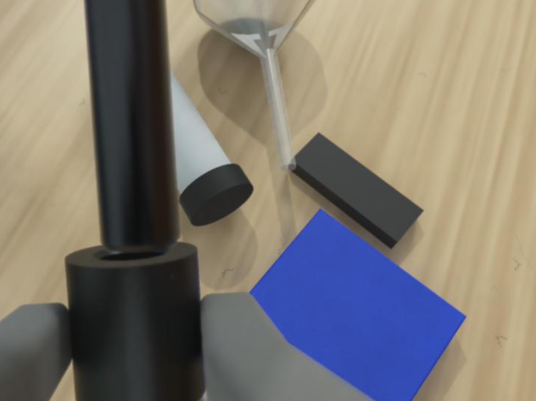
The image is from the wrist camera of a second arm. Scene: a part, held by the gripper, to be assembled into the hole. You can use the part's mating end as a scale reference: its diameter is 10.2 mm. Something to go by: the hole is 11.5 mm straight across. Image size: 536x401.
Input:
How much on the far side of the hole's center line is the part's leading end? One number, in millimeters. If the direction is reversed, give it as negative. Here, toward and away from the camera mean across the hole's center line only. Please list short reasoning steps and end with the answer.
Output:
Leading end at [140, 245], hole at [131, 252]
Gap along the axis ≈ 5.6 mm
Pushed straight in, it lands at [143, 288]
Its miss has a component of 36.3 px towards the camera
Scale that way ≈ 1.44 px/mm
Offset = 36.3 / 1.44 = 25.2 mm
=> -25.2
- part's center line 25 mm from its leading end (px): [128, 48]
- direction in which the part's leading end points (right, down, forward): [0.06, 1.00, 0.07]
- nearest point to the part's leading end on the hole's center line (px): [129, 219]
